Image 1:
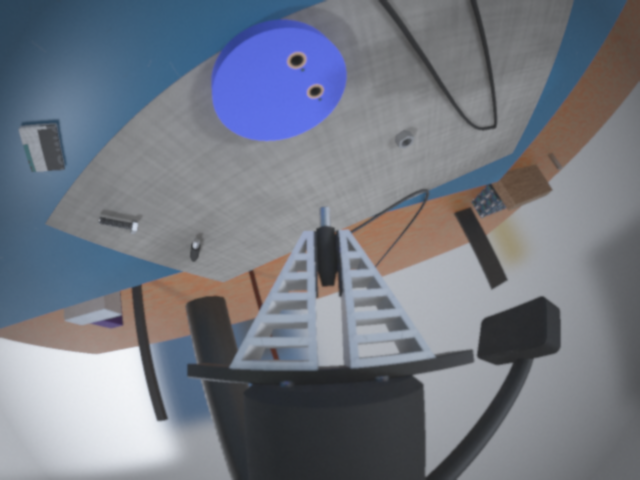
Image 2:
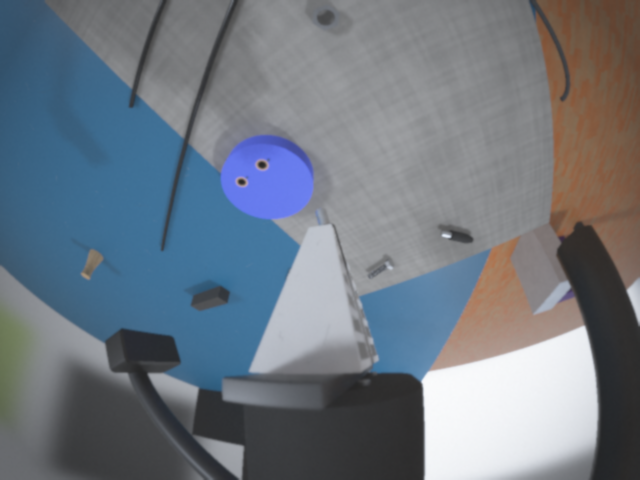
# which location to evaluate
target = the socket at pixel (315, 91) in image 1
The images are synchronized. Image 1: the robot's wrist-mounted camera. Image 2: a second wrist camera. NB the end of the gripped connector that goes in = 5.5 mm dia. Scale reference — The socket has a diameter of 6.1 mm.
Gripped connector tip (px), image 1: (324, 207)
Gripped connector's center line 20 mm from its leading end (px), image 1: (326, 247)
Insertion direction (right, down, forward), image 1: [-0.32, -0.87, 0.37]
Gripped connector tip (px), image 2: (320, 210)
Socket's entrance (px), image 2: (262, 165)
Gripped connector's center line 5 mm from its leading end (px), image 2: (322, 218)
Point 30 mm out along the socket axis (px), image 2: (252, 194)
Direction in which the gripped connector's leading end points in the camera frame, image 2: [-0.23, -0.86, 0.46]
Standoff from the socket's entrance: 43.2 mm
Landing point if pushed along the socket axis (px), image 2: (321, 163)
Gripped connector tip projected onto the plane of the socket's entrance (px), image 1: (299, 146)
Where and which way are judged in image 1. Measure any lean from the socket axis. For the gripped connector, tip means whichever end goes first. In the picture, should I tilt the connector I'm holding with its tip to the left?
Yes
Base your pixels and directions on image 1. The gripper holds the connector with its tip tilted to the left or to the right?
The tip is tilted to the right.
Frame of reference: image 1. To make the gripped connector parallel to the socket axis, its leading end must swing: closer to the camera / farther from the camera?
Farther
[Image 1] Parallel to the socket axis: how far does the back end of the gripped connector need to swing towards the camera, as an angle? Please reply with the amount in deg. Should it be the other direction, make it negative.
+5.3
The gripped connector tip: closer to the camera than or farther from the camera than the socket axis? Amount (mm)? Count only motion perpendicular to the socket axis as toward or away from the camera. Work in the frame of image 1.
31.6 mm farther
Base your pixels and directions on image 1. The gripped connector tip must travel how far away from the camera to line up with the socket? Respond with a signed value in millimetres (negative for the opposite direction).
-31.6
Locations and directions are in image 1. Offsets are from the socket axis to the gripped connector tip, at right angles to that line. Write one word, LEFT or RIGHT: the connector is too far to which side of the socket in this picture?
LEFT
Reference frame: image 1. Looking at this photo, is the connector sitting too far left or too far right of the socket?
It's sitting too far left.
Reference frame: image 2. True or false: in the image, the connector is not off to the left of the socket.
True
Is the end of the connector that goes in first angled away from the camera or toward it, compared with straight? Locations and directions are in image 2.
toward
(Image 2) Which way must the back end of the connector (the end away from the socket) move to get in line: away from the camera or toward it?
Toward it
